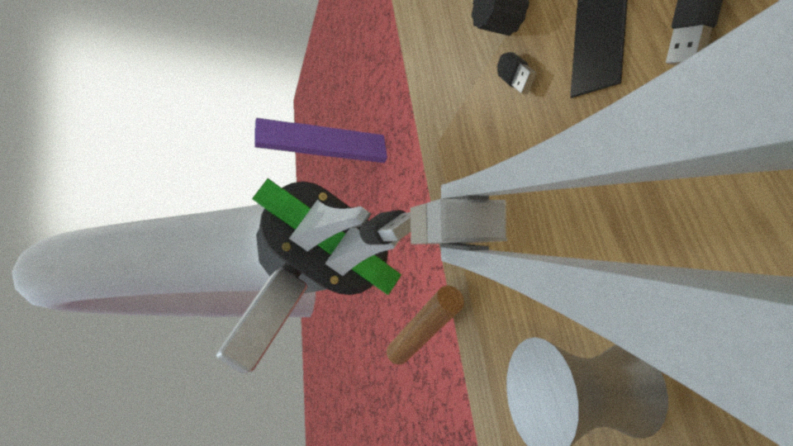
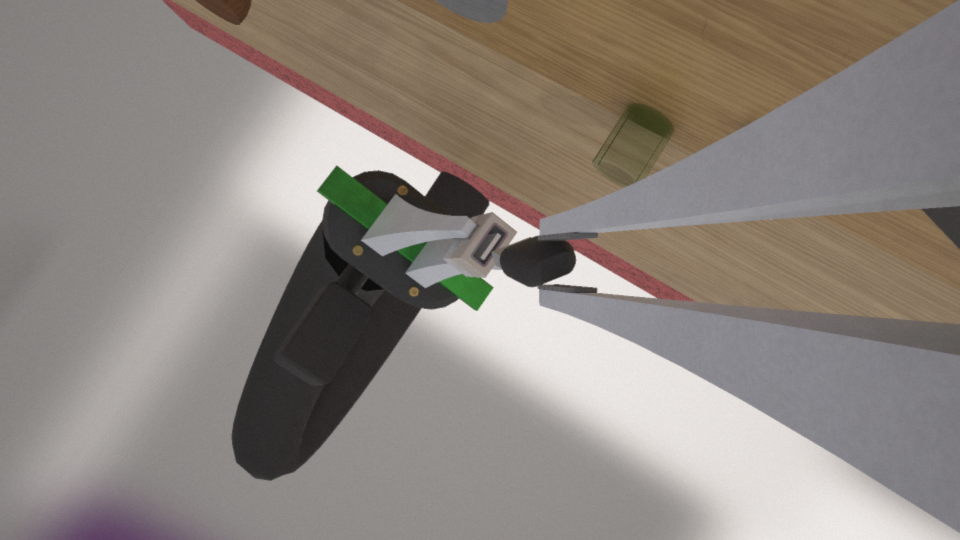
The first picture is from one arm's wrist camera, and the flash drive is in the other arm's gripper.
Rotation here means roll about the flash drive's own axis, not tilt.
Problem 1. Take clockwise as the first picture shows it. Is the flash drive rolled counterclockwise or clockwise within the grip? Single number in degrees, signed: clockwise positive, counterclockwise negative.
21

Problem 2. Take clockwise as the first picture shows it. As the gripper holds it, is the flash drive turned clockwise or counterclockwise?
clockwise
